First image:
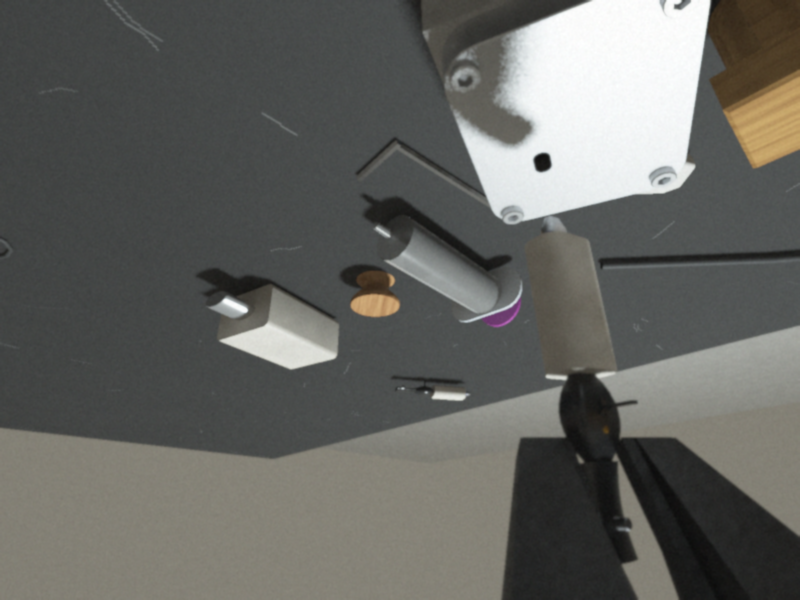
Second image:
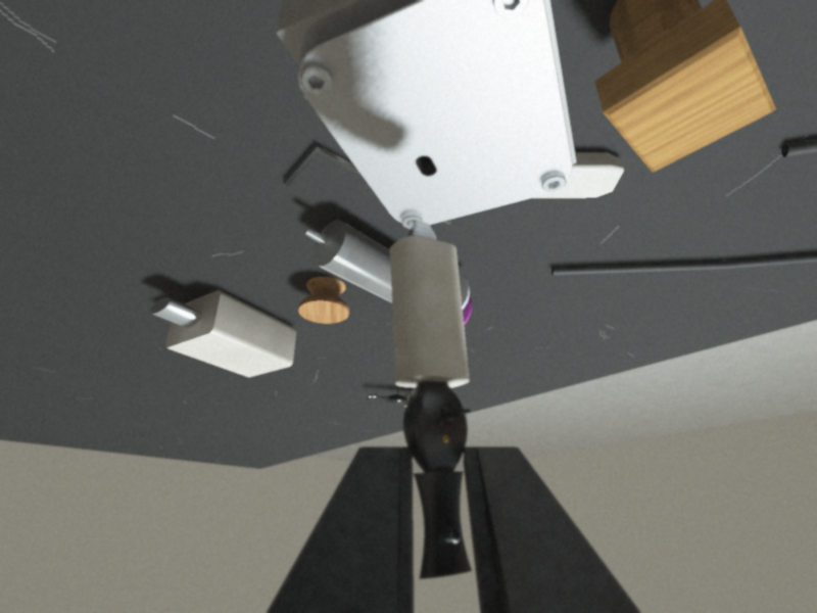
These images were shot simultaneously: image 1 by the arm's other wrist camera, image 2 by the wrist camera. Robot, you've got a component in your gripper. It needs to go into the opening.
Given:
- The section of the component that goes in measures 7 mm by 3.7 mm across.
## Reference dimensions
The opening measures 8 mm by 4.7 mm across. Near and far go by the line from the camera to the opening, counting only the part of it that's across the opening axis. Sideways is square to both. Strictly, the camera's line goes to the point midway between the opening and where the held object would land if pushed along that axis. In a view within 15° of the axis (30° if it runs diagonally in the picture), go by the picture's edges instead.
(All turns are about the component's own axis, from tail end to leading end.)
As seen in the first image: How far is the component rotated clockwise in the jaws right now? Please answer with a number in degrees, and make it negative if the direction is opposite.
31
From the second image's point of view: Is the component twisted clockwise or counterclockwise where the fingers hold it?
Clockwise
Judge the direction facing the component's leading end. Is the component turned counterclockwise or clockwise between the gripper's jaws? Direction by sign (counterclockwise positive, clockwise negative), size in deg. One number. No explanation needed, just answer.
31
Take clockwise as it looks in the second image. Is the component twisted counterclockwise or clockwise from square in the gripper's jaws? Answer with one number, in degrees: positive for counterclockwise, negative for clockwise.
-31
